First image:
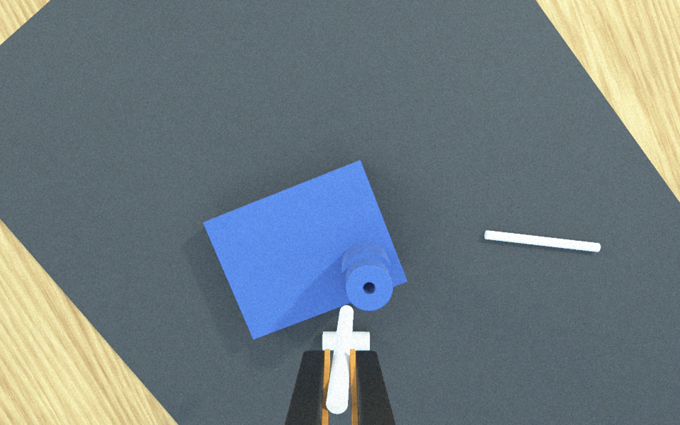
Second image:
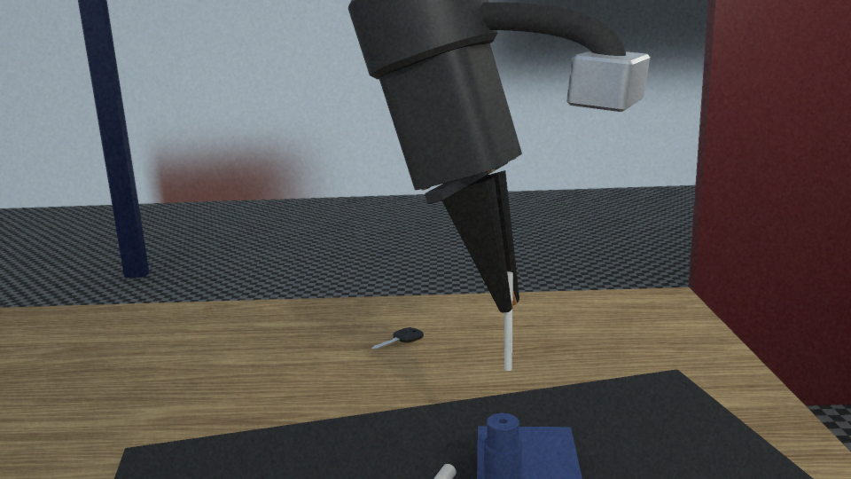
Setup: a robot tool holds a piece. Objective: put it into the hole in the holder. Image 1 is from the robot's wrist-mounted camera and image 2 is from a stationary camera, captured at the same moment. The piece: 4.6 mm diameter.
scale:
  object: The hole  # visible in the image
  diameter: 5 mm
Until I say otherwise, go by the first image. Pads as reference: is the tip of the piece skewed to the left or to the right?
right

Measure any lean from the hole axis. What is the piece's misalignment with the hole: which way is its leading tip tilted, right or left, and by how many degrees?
Right, 1.6 degrees

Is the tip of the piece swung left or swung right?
It's swung right.
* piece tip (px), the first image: (346,312)
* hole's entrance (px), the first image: (369,288)
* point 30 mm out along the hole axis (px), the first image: (372,313)
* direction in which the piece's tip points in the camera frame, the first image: [0.05, -0.12, 0.99]
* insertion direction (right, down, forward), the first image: [0.02, -0.12, 0.99]
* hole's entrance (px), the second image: (502,421)
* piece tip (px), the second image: (508,369)
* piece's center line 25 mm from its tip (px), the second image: (508,329)
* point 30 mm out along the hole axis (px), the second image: (502,375)
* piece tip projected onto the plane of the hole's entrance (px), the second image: (508,413)
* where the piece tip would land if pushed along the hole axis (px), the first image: (347,287)
